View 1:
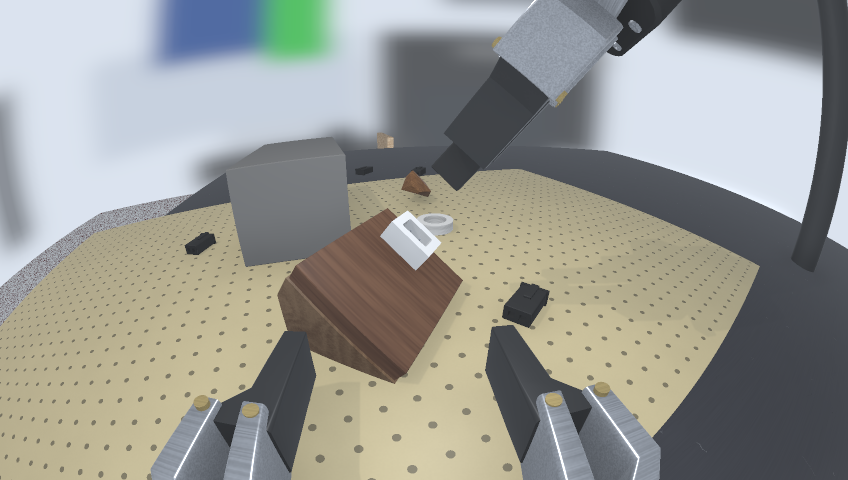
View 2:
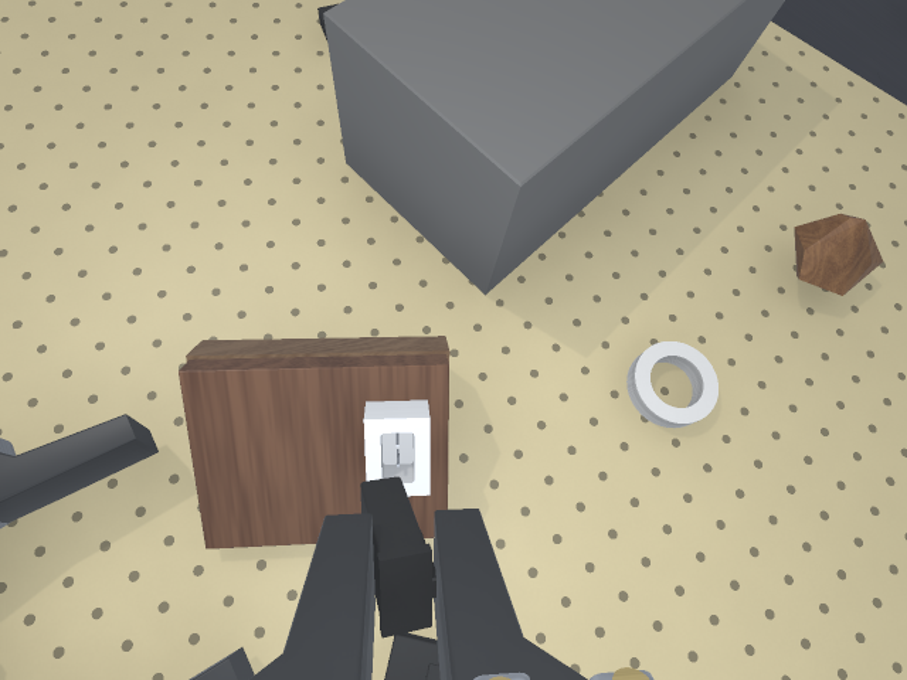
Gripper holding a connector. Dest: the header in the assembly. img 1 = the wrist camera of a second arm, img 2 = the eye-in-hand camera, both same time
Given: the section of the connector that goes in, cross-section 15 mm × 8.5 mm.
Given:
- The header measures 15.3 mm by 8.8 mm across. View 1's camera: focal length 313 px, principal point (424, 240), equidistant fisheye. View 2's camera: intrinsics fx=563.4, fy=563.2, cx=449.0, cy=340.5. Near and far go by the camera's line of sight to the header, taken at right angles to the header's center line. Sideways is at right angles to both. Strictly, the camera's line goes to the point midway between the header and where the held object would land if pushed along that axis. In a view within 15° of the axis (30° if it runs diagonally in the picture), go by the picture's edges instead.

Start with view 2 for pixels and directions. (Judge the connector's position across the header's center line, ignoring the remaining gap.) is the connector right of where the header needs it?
no
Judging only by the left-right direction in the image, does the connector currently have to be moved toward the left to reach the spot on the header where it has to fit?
No
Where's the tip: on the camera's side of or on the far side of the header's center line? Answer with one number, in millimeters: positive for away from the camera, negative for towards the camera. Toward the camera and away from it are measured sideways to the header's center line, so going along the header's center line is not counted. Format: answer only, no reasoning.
-6.4
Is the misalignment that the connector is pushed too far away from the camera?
No
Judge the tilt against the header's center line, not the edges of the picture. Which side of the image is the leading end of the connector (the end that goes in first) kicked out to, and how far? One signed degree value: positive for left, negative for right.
11°
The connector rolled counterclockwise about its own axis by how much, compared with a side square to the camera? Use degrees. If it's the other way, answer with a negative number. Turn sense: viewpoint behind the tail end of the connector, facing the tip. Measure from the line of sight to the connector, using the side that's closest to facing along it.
-12
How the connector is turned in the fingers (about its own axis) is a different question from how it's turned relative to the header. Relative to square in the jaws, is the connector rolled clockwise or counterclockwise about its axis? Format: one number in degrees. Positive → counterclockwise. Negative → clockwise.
0
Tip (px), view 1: (445, 178)
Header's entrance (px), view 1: (417, 232)
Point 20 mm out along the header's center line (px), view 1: (443, 204)
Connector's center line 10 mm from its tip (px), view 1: (461, 161)
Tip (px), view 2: (381, 508)
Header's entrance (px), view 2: (397, 458)
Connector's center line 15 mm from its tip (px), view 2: (395, 556)
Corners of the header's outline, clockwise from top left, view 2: (380, 433), (414, 432), (414, 482), (382, 484)
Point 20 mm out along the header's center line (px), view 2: (398, 502)
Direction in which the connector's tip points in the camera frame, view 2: [-0.28, -0.33, 0.90]
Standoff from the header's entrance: 31.4 mm
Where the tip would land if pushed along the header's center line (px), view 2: (384, 437)
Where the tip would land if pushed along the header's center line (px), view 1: (404, 225)
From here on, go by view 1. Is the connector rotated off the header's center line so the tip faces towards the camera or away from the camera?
Towards
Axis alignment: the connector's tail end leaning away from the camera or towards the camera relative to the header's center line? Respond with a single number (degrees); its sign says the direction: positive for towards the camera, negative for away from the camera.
-11
